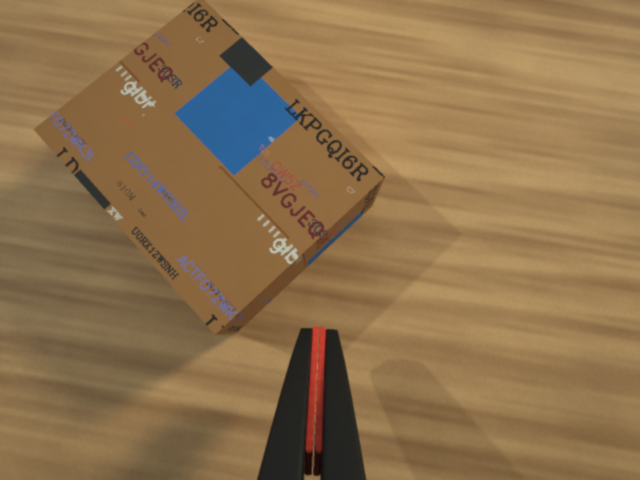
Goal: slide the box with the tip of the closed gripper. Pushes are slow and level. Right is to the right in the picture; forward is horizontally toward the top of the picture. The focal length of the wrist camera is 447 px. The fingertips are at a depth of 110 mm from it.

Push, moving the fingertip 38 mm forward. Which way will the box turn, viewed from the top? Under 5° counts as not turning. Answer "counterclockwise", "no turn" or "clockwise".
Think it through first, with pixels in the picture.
The push goes from (318, 338) to (317, 190).
In the picture, it goes mostly up.
The center of mass is at (219, 171). Projected to the push's height, it's at (212, 160).
The push's line passes right of the center of mass.
Pushing up, right of the center of mass, turns it counterclockwise.
Answer: counterclockwise
